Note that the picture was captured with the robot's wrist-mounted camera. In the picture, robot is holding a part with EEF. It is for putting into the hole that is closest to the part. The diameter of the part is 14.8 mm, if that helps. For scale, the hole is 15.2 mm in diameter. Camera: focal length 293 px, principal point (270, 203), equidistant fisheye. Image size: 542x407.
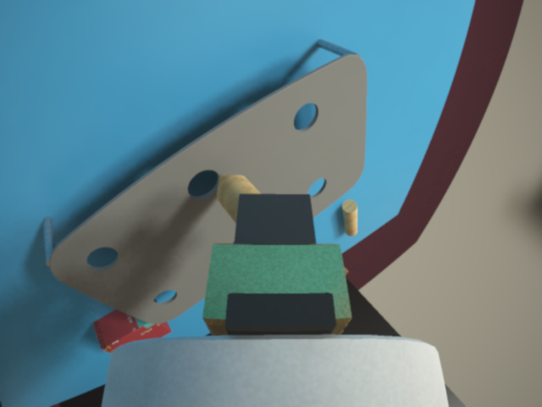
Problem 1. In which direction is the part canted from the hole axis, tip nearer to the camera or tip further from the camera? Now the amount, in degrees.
1° further
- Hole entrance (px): (204, 184)
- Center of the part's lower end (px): (222, 178)
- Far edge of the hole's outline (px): (211, 194)
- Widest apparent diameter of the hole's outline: 35 px
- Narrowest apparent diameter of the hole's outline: 25 px
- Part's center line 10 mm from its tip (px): (234, 191)
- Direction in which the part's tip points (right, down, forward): [-0.57, -0.59, 0.58]
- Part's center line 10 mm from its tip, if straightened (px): (234, 192)
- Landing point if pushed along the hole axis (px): (221, 176)
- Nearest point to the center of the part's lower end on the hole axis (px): (205, 186)
